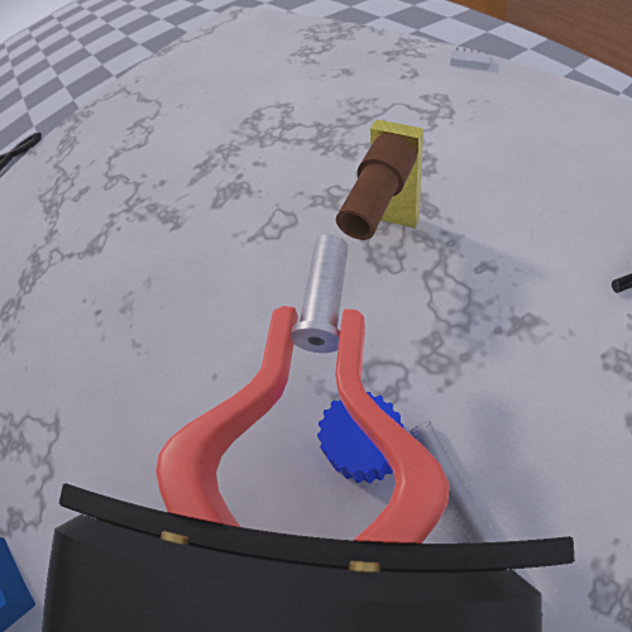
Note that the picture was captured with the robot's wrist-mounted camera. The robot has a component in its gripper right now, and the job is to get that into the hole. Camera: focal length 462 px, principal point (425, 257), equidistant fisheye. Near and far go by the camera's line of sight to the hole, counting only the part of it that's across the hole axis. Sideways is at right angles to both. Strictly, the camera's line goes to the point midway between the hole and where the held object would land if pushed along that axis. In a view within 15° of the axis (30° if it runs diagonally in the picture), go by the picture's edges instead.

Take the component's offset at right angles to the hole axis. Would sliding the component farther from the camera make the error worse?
No

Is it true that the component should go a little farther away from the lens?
Yes

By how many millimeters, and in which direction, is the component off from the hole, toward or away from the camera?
8.3 mm toward the camera

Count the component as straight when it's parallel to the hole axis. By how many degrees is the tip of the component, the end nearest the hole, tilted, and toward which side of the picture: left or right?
14.3° to the left

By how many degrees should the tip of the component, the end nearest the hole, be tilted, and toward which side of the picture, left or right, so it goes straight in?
14.3° to the right

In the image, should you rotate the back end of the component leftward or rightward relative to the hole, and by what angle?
Leftward, 14.3°

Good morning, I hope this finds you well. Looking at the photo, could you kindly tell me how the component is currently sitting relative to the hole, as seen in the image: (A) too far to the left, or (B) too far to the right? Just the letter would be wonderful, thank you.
A

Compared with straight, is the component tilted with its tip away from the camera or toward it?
It's tilted with its tip away from the camera.

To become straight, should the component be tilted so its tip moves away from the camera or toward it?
It should be tilted so its tip moves toward the camera.

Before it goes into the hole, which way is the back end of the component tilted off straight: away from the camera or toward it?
The back end is tilted 7.1° toward the camera.
